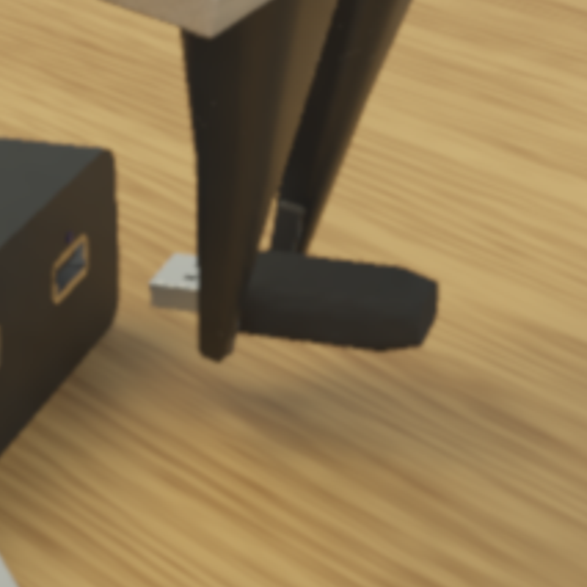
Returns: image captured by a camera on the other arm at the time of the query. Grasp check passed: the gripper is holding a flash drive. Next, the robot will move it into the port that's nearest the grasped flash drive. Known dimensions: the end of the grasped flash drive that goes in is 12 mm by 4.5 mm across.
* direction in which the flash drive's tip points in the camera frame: [-0.95, -0.11, 0.30]
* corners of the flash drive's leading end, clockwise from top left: (173, 252), (174, 278), (149, 307), (148, 281)
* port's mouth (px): (70, 268)
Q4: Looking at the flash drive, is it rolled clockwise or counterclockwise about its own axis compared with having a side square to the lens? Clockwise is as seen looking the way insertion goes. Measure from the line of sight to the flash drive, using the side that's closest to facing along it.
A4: counterclockwise
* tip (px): (161, 279)
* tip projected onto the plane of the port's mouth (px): (70, 268)
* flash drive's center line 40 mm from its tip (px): (405, 310)
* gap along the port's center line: 15.8 mm
